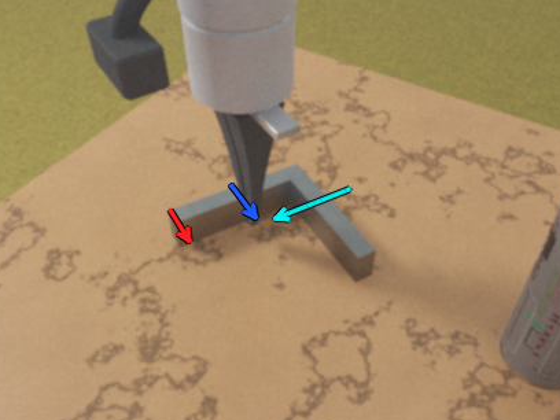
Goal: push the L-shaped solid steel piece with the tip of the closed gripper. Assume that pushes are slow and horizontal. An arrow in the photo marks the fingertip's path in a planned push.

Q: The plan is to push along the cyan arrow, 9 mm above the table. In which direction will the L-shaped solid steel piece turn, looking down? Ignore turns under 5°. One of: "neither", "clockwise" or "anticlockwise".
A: neither
